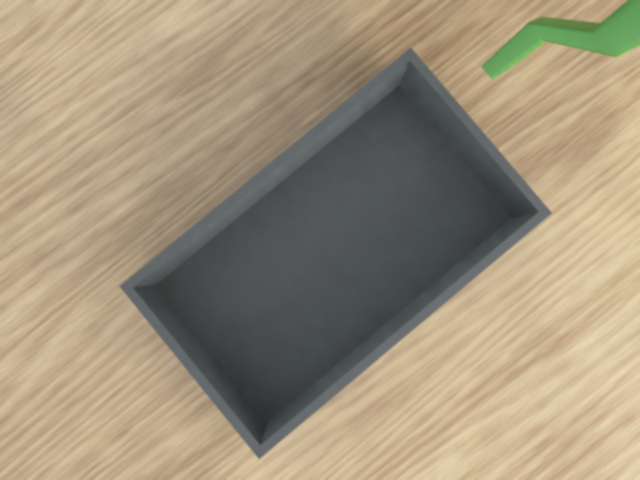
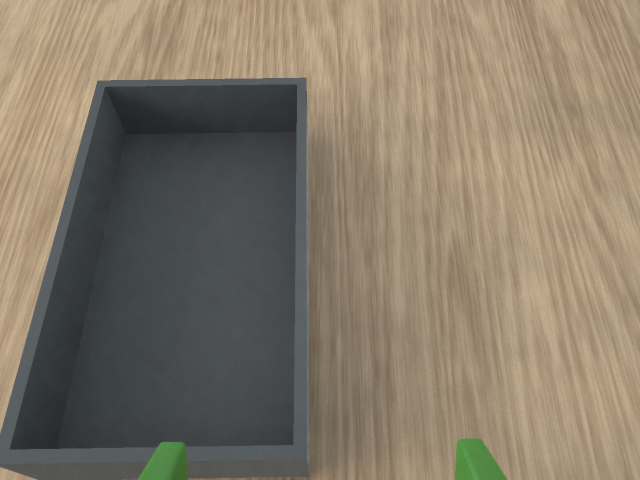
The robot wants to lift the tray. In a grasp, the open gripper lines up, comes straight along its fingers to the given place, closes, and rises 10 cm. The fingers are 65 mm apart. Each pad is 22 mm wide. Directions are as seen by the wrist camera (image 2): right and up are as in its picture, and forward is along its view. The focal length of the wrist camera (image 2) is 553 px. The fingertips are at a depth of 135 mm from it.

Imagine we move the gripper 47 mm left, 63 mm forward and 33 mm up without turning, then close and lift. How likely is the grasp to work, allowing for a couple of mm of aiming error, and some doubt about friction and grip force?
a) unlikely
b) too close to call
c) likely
a
